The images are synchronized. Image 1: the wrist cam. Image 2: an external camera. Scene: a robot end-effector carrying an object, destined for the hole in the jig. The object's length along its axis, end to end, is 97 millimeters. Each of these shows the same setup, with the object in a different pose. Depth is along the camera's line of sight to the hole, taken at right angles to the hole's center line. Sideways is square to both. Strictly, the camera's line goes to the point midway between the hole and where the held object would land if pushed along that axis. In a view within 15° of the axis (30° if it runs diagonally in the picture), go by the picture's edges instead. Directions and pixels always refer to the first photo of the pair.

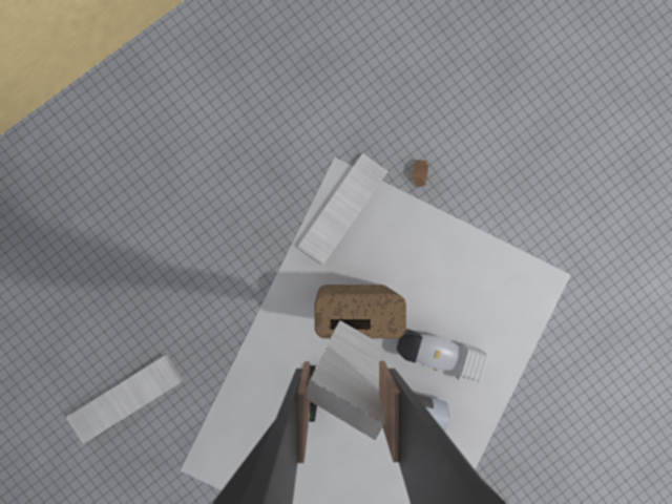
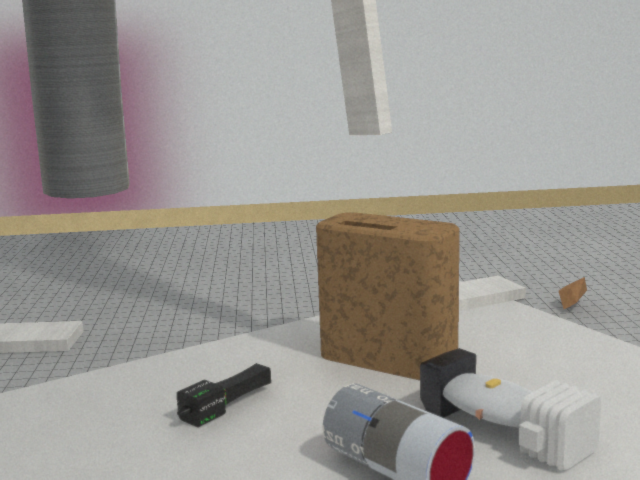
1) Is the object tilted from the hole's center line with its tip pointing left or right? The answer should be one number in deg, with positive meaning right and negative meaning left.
7
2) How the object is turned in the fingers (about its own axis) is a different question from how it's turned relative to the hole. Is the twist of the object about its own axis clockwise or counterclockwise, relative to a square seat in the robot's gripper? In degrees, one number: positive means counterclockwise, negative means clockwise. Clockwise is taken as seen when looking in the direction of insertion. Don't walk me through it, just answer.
-29
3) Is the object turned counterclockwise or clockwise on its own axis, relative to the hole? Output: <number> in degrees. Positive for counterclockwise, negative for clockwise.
-29
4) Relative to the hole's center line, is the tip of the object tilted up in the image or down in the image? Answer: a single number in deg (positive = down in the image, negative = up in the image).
0
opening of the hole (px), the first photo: (350, 324)
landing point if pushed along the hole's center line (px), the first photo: (352, 322)

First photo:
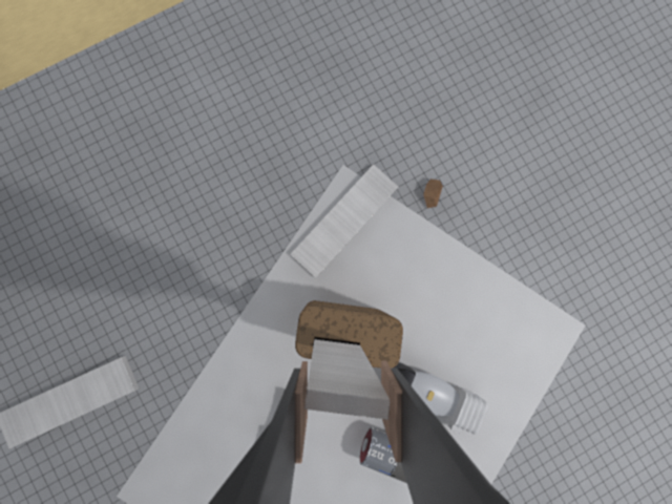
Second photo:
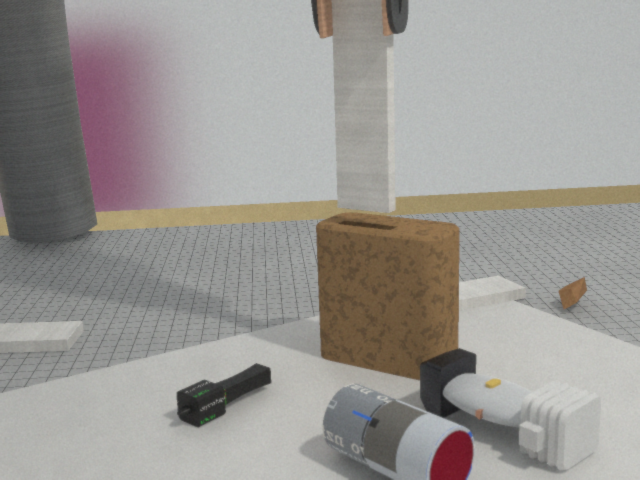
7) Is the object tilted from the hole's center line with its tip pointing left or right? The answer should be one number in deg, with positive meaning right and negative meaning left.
0
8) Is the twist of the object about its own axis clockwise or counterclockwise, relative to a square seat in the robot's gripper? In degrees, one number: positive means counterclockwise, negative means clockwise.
-8
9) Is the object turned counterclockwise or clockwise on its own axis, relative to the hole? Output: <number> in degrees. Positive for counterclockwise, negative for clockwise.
0
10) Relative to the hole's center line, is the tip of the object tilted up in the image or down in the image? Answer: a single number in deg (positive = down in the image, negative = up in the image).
0
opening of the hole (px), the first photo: (336, 345)
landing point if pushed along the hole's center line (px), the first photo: (336, 345)

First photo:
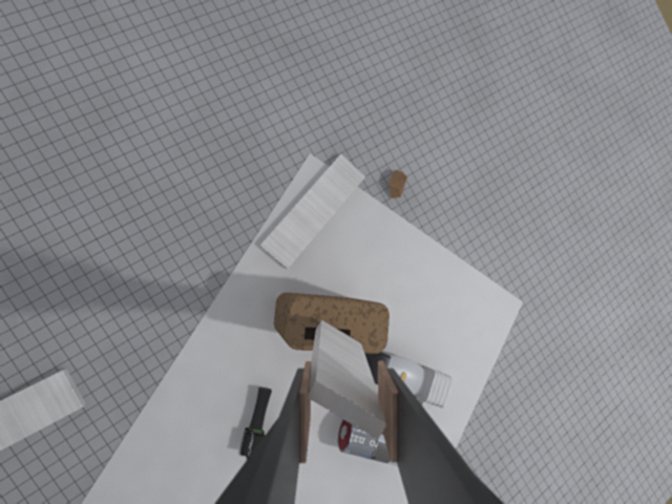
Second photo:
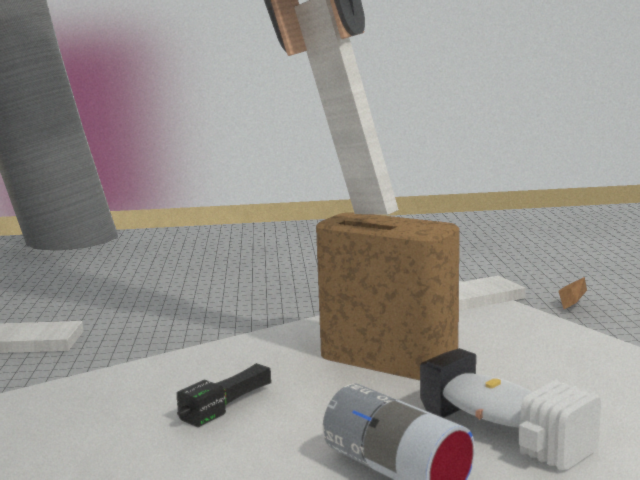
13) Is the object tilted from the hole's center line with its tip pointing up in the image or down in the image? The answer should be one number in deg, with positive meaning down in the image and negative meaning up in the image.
-11
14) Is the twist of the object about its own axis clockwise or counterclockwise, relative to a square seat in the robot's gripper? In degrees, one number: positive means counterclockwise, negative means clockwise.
-31
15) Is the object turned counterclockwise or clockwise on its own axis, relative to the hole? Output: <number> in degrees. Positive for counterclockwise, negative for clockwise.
-25
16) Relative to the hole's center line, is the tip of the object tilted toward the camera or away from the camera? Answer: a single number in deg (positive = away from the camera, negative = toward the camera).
10
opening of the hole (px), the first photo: (327, 334)
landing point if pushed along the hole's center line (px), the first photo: (335, 334)

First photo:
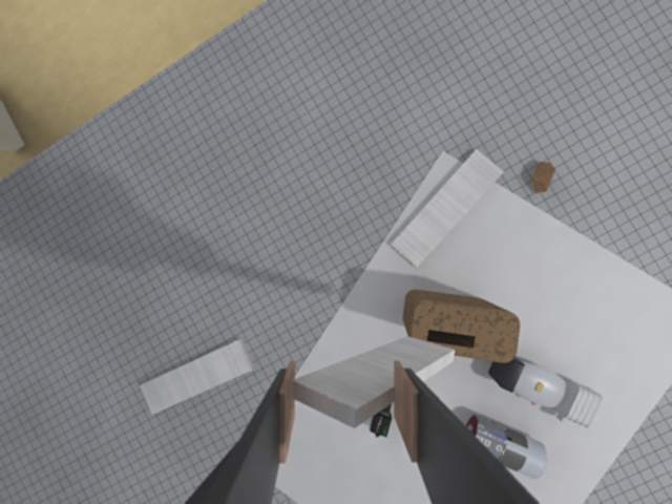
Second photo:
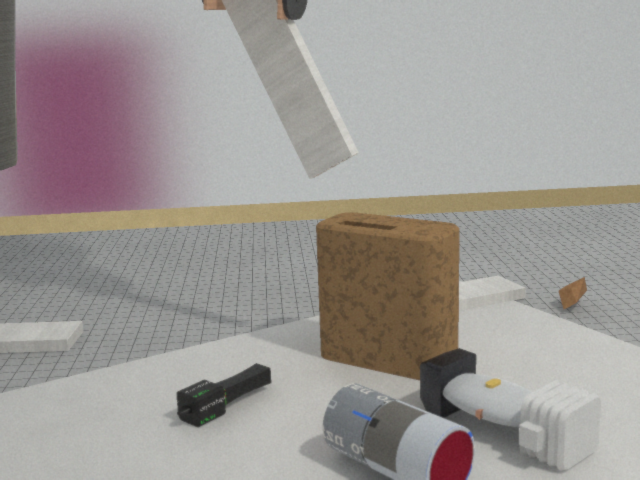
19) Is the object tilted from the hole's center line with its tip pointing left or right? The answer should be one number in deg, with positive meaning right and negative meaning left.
28
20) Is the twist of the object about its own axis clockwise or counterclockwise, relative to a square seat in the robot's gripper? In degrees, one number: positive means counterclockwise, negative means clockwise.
-9
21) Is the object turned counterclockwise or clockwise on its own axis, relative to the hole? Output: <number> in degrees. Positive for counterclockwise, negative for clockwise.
-1
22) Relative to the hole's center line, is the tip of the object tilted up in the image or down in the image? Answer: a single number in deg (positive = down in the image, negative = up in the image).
2
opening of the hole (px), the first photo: (450, 338)
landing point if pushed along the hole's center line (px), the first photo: (423, 336)

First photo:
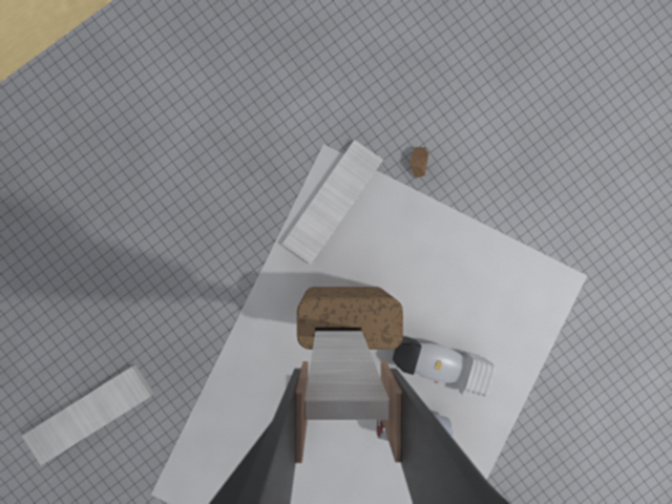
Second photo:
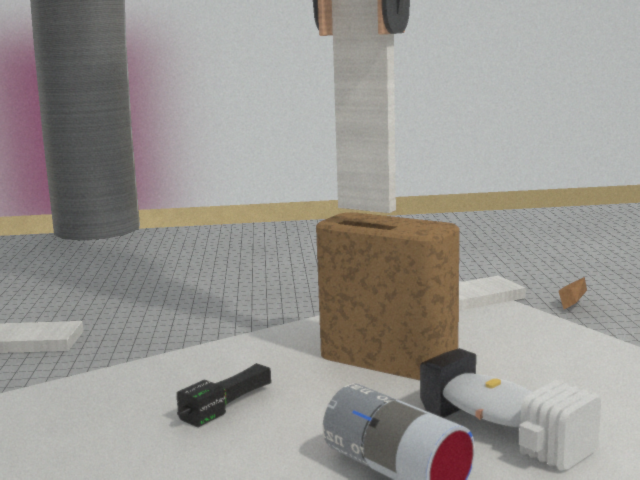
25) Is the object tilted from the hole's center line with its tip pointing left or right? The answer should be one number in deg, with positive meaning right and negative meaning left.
0
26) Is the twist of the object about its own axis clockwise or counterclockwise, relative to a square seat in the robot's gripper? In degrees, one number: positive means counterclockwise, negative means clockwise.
0
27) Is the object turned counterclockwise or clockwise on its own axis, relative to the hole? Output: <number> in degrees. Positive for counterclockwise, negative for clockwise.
0
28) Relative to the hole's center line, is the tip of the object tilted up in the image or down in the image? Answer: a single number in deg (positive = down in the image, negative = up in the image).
0
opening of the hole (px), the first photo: (338, 333)
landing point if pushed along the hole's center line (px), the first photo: (338, 333)
